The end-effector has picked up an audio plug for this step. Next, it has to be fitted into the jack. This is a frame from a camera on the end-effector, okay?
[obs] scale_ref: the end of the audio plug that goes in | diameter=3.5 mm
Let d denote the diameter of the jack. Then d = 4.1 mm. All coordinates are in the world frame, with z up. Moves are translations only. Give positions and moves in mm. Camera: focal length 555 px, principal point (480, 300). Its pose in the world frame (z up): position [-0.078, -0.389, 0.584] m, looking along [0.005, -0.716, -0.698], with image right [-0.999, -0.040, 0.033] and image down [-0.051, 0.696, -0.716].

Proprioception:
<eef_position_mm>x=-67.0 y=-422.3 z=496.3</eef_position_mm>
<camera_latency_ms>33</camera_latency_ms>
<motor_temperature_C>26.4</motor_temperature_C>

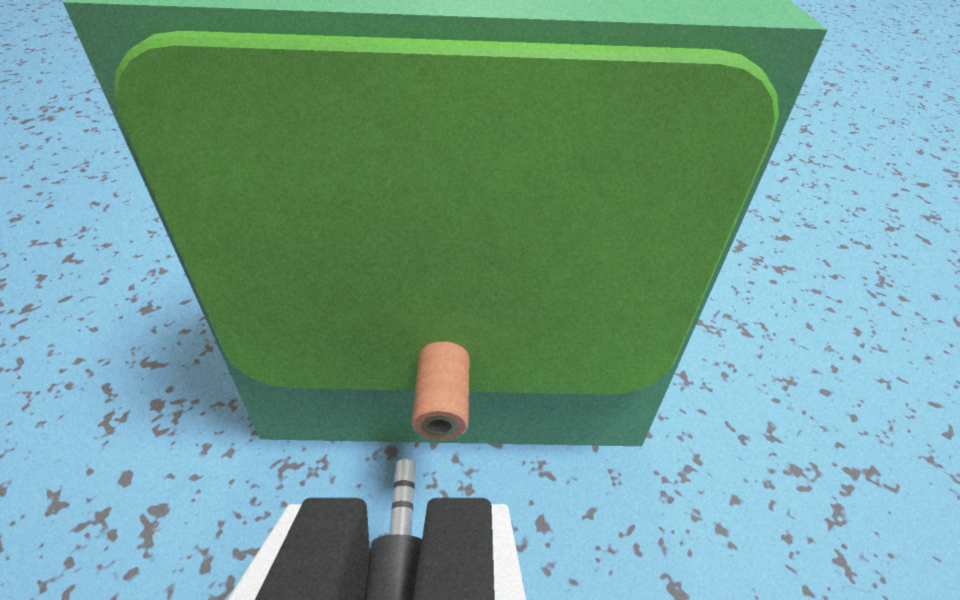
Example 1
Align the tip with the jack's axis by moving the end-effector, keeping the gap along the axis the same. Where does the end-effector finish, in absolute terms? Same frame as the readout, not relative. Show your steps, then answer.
Now at x=-67.0 y=-422.3 z=496.3
Move by x=-5.7 y=-0.2 z=4.8
x: -67.0 - 5.7 = -72.7
y: -422.3 - 0.2 = -422.5
z: 496.3 + 4.8 = 501.1
Answer: x=-72.7 y=-422.5 z=501.1
